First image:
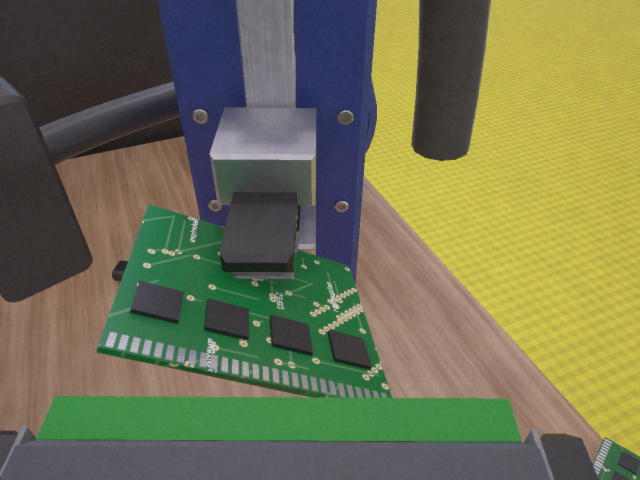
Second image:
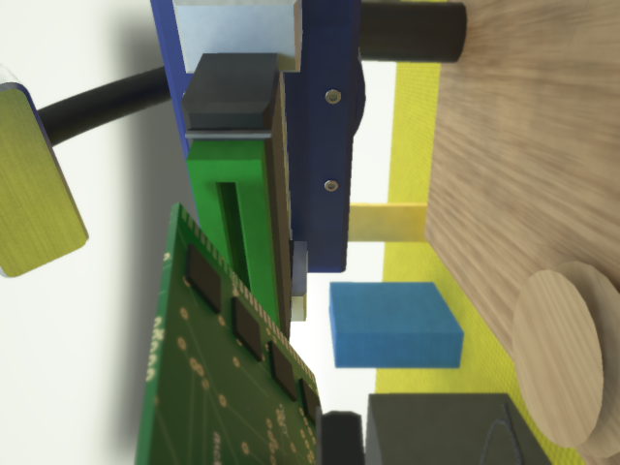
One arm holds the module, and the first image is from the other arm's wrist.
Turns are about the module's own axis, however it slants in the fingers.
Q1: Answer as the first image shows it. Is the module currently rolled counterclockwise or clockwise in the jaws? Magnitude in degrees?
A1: clockwise, 25°

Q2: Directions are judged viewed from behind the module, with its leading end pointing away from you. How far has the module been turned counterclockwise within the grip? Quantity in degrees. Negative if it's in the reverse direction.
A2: 25

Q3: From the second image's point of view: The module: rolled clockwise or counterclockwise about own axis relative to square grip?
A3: counterclockwise

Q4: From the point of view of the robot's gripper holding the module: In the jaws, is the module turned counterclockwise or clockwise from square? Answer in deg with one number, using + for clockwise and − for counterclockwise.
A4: -25
